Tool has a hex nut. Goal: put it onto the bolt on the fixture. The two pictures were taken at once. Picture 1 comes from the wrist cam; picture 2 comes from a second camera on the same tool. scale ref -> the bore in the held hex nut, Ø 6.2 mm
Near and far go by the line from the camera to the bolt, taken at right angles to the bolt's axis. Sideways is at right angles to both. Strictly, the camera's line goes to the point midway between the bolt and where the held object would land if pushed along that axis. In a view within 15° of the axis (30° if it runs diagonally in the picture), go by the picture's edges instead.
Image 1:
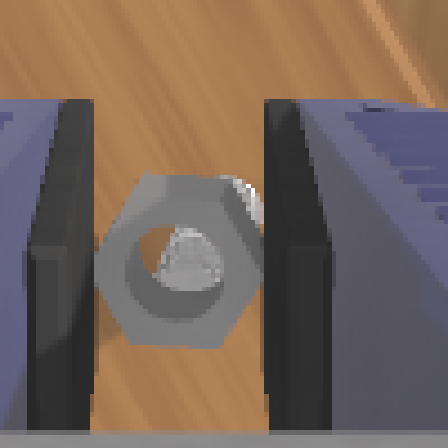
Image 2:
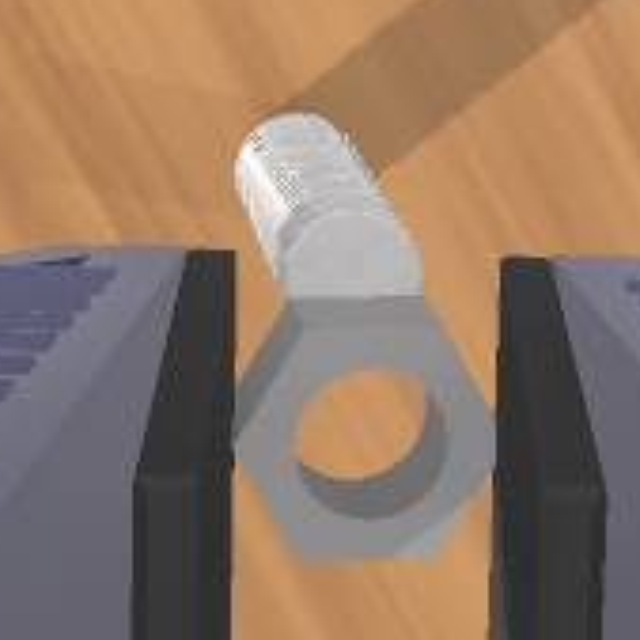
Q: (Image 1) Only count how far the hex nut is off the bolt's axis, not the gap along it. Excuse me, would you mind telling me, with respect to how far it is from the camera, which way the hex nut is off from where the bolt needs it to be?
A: Too near the camera
